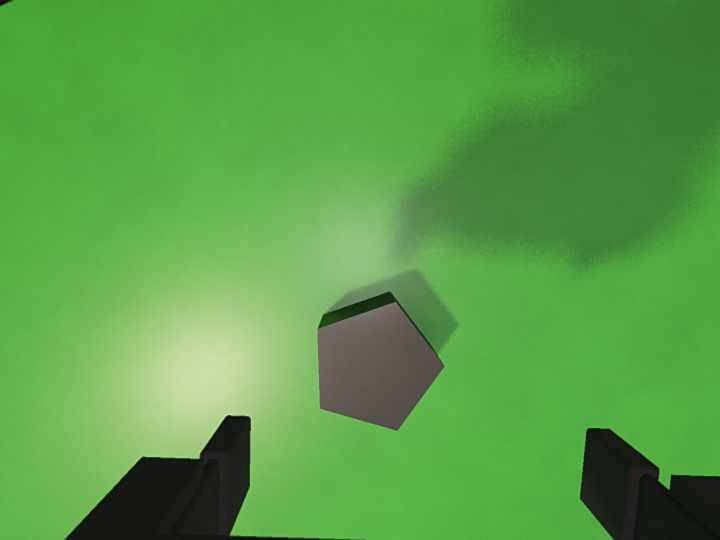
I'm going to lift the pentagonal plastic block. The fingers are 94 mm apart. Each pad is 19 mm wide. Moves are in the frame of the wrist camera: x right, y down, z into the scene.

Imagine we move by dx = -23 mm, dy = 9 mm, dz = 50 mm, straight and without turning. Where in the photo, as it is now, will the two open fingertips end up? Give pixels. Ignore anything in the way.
(226, 420) and (459, 428)

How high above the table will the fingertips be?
86 mm

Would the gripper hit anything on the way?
No.
